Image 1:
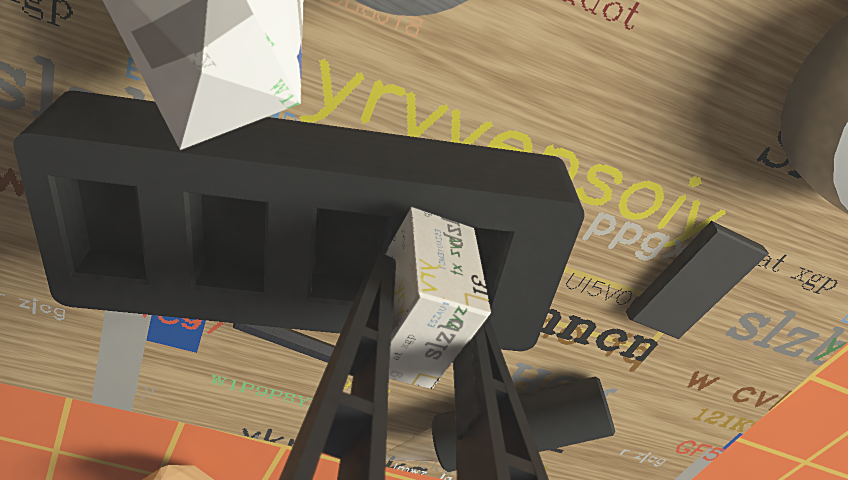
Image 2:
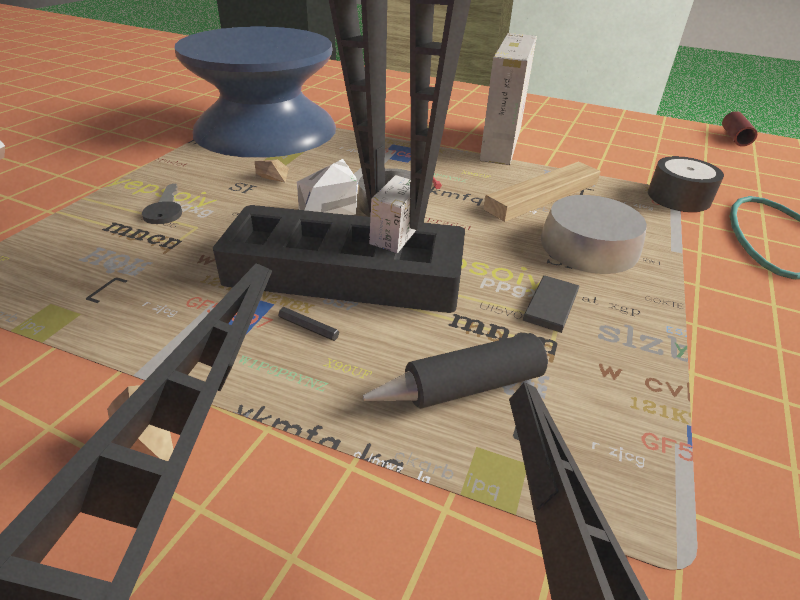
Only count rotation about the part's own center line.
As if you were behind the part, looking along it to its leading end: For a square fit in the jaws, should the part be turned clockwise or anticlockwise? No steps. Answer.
clockwise
